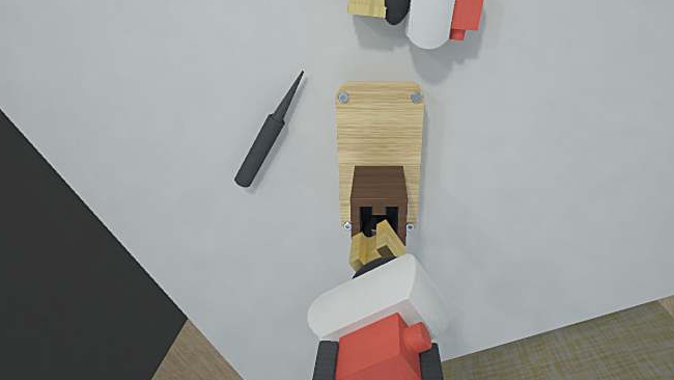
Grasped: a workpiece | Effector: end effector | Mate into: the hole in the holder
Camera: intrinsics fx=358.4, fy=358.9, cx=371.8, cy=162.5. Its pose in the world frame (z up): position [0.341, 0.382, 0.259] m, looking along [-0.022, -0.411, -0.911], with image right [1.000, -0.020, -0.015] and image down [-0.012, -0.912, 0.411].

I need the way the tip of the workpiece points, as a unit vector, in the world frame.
[0.01, -0.02, -1.00]

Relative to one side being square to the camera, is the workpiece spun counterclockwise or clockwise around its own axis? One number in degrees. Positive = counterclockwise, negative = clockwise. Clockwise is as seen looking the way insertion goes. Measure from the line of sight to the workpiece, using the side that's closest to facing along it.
32

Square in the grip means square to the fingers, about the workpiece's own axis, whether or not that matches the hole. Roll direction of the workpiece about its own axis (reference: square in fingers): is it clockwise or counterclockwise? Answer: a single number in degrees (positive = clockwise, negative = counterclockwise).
-32

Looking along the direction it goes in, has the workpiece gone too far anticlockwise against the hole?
Yes

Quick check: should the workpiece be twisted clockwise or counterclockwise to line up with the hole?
clockwise

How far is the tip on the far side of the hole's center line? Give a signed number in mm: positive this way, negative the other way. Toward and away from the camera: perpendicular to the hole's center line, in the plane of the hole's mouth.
-4.7

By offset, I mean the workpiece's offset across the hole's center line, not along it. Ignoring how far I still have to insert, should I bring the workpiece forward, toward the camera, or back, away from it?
I should bring it back.

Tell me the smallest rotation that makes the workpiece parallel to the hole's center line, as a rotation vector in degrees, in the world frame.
[1, 0, 0]

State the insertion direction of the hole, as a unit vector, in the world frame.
[0.00, 0.00, -1.00]

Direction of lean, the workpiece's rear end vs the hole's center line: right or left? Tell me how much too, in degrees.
0°
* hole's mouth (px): (378, 223)
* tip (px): (379, 241)
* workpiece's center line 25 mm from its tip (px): (378, 272)
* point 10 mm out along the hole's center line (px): (378, 232)
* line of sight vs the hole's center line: 34°
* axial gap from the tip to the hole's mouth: 24.8 mm
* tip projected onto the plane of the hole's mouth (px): (379, 216)
